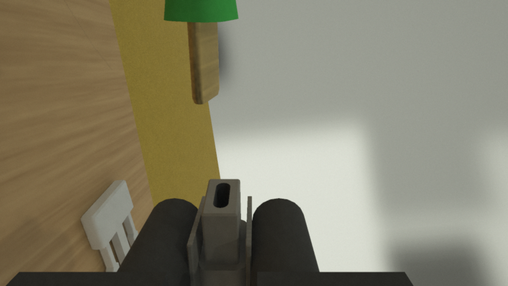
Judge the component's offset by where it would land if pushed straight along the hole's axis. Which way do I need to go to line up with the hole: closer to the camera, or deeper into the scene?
Deeper into the scene.
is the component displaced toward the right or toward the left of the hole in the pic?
toward the left
